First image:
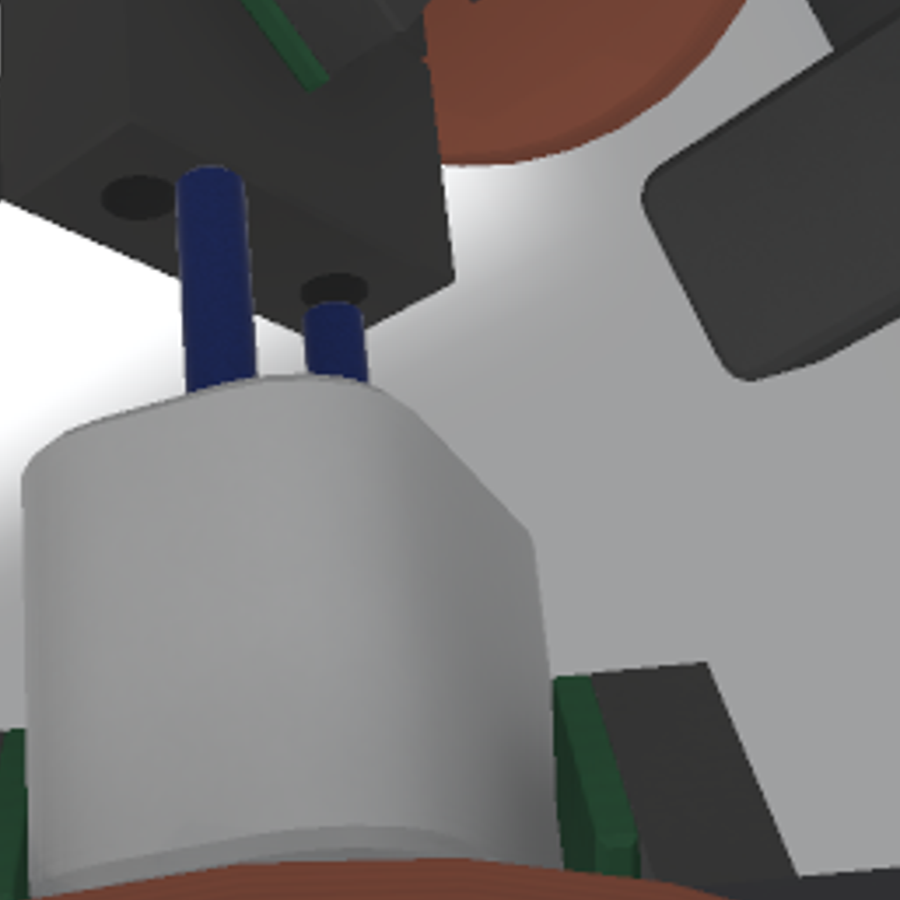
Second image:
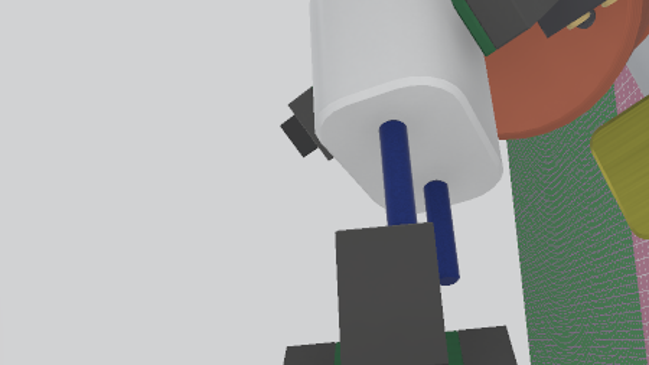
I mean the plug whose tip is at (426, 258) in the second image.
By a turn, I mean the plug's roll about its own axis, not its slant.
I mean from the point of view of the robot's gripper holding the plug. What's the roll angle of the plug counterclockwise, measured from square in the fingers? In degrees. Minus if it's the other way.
21
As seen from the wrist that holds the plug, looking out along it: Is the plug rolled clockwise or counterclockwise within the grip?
Counterclockwise
